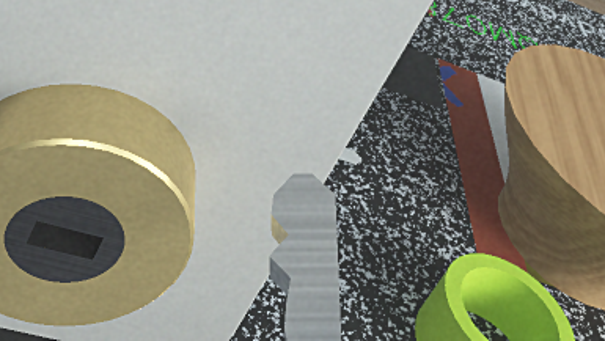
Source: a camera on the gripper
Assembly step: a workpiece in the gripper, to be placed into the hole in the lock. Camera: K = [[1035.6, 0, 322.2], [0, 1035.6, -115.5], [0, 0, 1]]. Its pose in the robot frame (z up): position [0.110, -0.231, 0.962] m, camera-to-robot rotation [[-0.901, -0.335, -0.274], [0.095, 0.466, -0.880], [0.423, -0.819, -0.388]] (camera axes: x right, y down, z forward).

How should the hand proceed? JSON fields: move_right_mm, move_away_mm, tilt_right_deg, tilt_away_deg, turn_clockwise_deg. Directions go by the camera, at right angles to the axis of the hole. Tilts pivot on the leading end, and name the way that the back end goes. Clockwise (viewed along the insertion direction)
{"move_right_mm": -24.3, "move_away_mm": 9.7, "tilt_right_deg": 5, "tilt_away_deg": 1, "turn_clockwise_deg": 25}
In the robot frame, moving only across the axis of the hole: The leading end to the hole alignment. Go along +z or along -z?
-z
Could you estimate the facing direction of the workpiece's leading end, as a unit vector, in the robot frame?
[-0.08, -1.00, 0.01]
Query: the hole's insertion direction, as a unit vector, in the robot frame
[0.00, -1.00, 0.00]
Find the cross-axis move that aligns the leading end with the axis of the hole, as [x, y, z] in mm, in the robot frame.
[19.5, 0.0, -17.5]
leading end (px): [302, 184]
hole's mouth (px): [65, 240]
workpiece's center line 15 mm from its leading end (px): [302, 301]
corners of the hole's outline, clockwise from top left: [36, 220], [103, 237], [92, 259], [26, 243]
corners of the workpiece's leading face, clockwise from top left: [293, 173], [312, 173], [312, 194], [293, 194]
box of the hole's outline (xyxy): [26, 220, 103, 259]
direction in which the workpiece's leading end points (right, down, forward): [-0.02, -0.44, 0.90]
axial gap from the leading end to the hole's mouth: 2 mm
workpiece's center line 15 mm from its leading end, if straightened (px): [315, 304]
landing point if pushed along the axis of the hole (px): [301, 170]
